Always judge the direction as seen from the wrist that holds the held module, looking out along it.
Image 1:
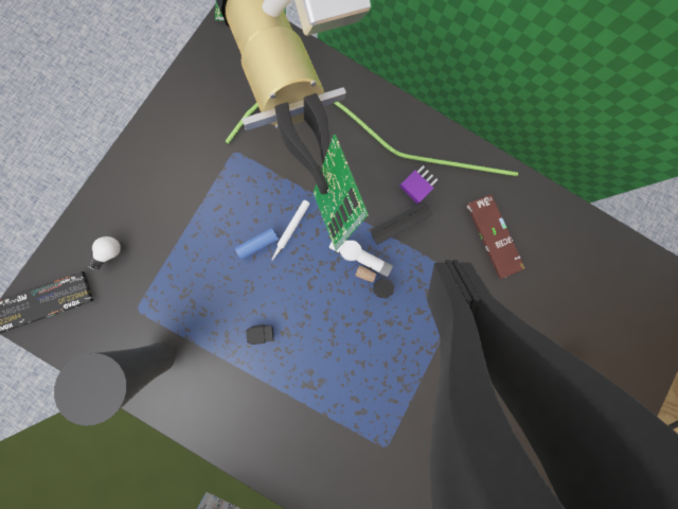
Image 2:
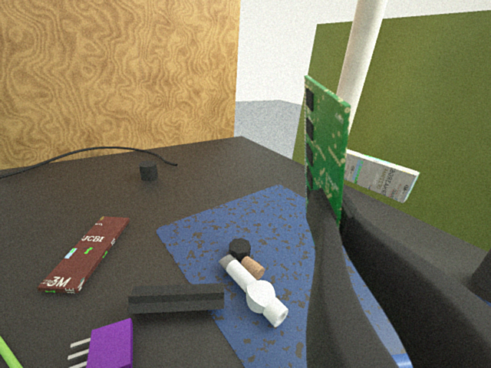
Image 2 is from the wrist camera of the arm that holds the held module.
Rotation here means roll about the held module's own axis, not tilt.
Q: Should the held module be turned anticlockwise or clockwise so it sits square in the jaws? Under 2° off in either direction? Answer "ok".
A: clockwise
